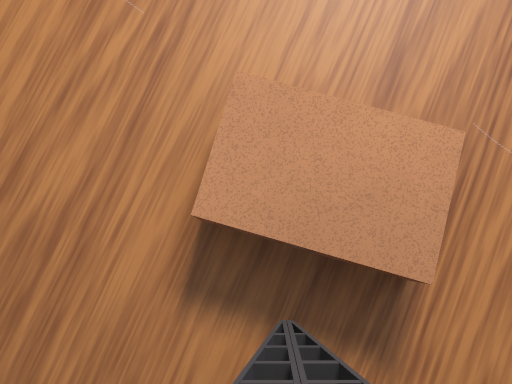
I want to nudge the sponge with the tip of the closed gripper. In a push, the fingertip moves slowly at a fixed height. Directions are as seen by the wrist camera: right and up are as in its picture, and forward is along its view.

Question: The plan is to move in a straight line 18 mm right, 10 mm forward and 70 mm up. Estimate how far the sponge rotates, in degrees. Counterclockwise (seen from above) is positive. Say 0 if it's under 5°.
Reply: 0
